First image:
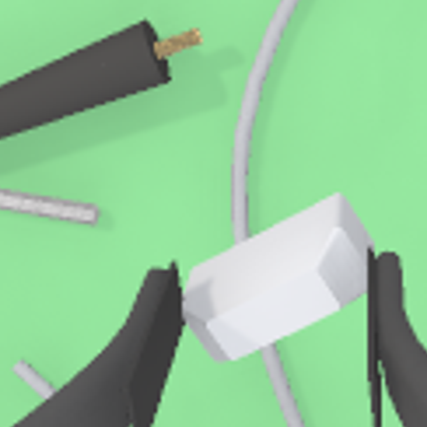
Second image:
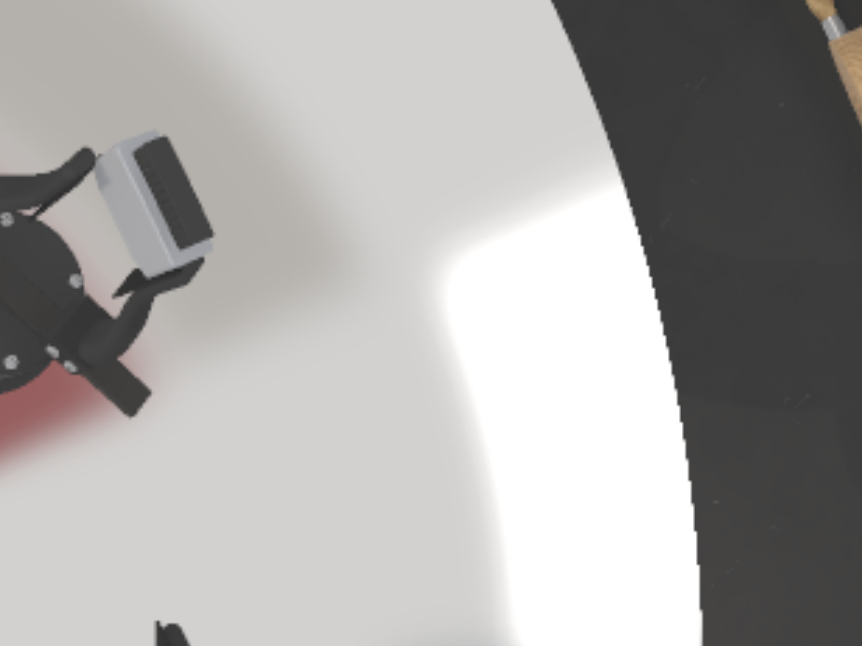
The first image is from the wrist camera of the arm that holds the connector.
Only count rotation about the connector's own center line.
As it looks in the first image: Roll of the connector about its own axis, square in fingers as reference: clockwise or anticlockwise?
Anticlockwise
